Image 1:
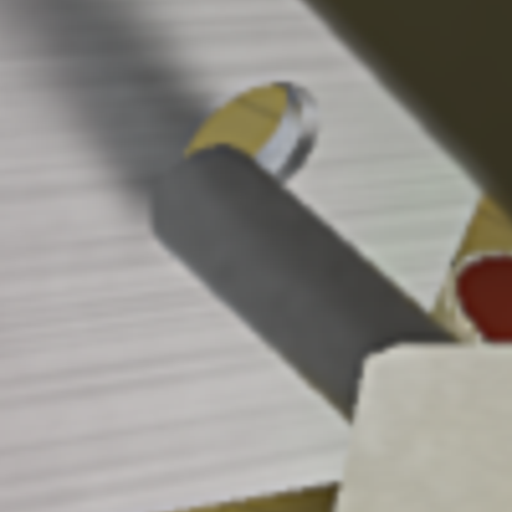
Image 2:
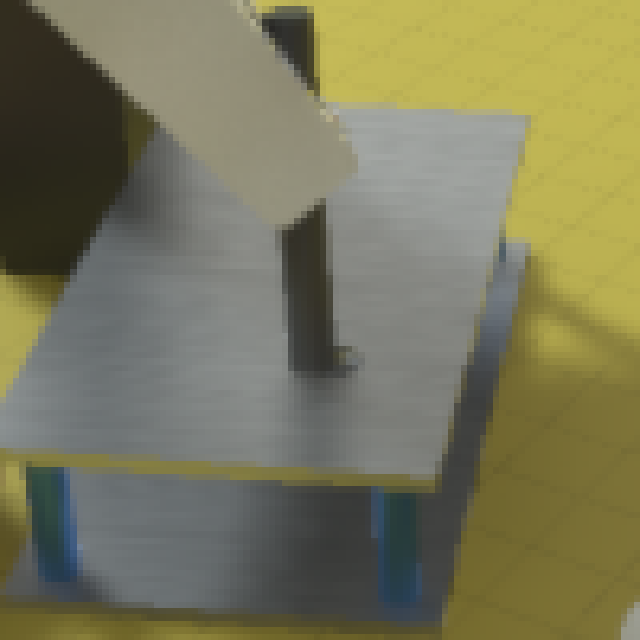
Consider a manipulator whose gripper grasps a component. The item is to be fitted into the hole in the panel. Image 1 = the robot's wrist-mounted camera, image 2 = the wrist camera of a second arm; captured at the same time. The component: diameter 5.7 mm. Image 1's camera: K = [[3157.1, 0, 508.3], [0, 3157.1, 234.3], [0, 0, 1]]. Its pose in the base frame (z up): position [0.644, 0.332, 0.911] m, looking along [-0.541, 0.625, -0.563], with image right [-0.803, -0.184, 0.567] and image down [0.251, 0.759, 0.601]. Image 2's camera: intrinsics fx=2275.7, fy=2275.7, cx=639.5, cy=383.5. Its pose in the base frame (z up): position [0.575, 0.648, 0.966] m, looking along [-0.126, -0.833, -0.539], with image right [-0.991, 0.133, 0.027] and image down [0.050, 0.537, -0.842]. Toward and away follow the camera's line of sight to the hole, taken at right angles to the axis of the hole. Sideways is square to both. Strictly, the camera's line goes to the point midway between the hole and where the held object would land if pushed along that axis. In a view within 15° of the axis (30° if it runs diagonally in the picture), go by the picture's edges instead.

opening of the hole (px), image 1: (251, 148)
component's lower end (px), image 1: (205, 200)
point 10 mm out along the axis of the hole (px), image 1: (373, 286)
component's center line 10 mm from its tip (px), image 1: (327, 311)
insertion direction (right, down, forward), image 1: [-0.57, -0.60, 0.56]
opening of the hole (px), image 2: (334, 361)
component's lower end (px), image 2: (312, 365)
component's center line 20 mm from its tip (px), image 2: (301, 203)
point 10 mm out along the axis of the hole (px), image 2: (330, 287)
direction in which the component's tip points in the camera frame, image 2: [0.01, 0.92, 0.40]
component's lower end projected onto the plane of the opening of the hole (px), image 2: (313, 369)
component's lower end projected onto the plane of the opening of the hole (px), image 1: (198, 192)
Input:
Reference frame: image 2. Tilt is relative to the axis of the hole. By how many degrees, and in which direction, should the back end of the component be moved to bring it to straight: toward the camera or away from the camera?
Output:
9°, toward the camera
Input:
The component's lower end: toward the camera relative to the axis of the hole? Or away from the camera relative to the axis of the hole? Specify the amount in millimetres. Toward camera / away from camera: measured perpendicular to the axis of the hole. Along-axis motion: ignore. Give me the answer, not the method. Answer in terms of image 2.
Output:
2 mm toward
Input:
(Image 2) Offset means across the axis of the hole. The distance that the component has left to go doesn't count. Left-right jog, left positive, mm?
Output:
-3 mm
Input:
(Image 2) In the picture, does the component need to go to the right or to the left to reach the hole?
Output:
It needs to go to the right.
